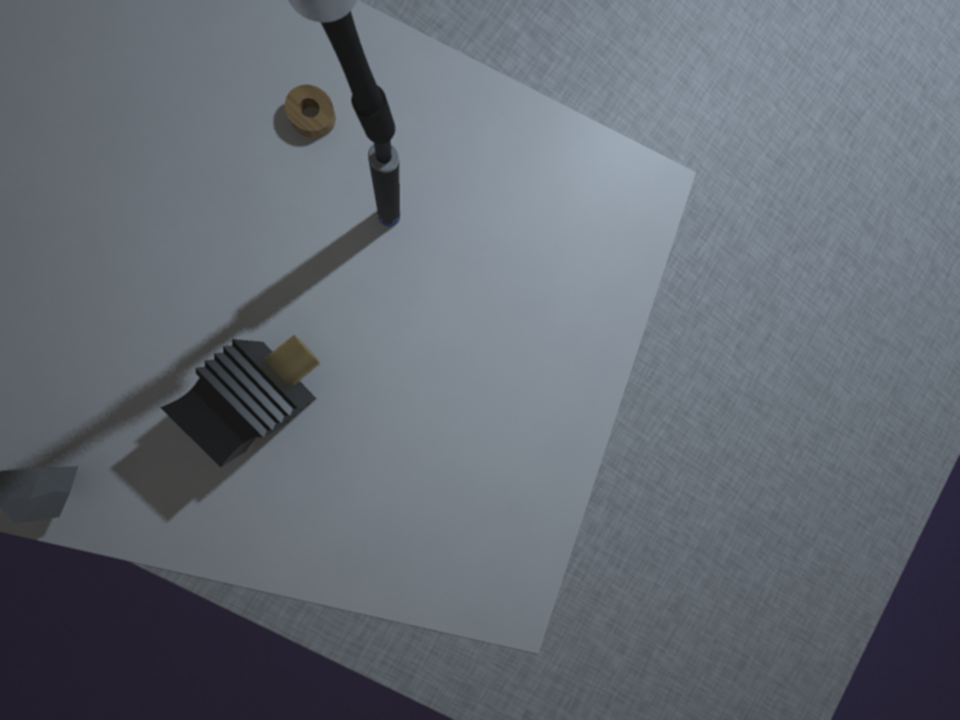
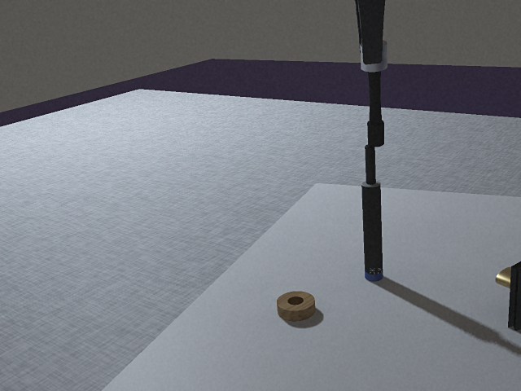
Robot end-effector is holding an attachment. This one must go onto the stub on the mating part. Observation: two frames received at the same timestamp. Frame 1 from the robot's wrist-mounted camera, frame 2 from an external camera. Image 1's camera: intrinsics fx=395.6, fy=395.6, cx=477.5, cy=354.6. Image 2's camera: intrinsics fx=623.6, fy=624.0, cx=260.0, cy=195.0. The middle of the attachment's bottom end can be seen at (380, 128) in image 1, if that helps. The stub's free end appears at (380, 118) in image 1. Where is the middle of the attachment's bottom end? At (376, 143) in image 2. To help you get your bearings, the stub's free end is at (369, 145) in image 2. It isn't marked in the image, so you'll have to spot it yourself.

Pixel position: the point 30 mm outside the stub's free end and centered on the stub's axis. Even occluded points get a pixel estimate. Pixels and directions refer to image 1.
(375, 62)
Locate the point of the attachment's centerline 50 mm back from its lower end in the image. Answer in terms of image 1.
(336, 17)
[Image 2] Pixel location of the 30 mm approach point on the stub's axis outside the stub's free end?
(368, 106)
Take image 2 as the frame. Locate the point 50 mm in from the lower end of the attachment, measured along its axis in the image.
(374, 79)
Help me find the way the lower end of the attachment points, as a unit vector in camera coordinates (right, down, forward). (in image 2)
[0.12, 0.86, 0.50]
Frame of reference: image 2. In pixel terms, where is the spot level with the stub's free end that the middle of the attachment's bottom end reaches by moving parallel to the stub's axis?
(376, 145)
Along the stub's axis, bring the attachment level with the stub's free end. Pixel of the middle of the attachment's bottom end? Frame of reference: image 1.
(380, 130)
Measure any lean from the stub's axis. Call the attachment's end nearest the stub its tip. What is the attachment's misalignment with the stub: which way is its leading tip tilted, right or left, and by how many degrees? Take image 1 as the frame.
Right, 10 degrees
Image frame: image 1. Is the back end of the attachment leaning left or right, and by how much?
Left, 10°
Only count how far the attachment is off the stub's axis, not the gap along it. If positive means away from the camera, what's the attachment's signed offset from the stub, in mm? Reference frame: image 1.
-4.7 mm
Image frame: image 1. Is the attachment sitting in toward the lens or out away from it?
in
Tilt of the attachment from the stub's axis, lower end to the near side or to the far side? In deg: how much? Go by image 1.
near side, 1 degree
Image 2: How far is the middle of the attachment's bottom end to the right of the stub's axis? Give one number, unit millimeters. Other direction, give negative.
4.7
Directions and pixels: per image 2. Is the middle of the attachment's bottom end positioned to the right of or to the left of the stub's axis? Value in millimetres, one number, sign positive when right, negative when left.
4.7
